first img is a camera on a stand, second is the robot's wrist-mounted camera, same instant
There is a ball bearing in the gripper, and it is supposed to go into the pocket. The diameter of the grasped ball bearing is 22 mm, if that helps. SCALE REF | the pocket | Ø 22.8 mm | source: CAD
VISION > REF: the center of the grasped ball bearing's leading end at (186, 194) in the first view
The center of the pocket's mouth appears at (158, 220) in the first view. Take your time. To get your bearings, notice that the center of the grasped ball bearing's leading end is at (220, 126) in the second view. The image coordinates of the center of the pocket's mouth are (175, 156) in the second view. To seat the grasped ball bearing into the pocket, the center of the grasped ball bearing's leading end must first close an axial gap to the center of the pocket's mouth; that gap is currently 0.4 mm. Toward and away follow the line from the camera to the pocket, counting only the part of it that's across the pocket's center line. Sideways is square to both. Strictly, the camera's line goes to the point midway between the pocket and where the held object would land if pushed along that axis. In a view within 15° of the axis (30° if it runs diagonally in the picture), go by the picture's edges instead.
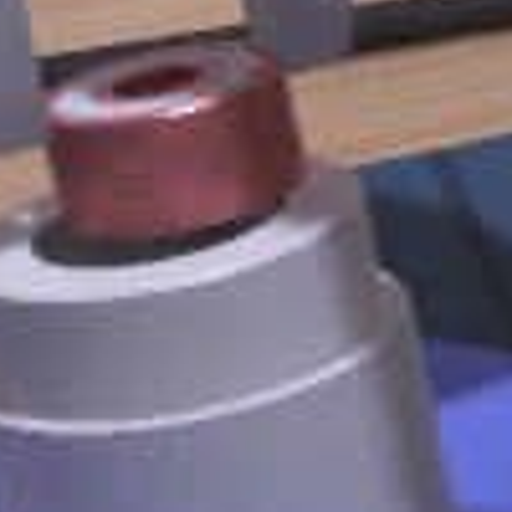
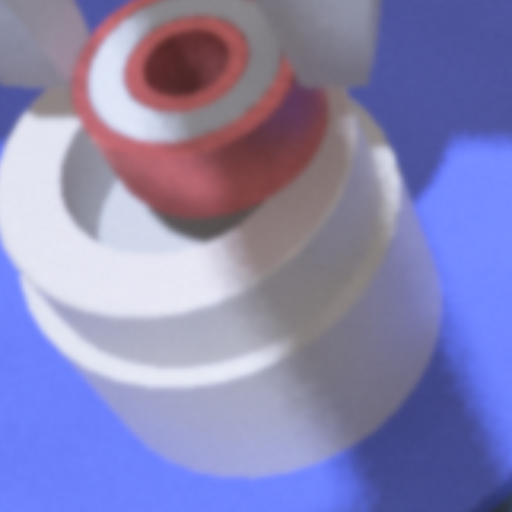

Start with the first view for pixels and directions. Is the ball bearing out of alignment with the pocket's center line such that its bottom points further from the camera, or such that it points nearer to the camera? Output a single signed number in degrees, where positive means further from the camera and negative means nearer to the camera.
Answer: -1.0
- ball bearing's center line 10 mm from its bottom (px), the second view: (187, 65)

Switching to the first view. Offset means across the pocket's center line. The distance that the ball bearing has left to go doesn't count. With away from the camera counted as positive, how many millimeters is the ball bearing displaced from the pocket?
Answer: 4.4 mm
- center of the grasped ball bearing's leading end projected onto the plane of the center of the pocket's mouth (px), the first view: (188, 199)
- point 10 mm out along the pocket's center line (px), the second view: (139, 98)
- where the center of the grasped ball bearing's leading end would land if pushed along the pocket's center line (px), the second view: (222, 129)
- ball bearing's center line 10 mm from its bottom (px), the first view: (157, 85)
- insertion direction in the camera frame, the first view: [0.14, 0.87, 0.48]

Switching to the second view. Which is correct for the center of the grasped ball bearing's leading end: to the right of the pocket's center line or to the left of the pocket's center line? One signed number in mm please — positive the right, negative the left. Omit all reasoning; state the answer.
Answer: 5.3

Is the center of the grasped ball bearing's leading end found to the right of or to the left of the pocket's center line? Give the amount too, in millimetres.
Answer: 5.3 mm right
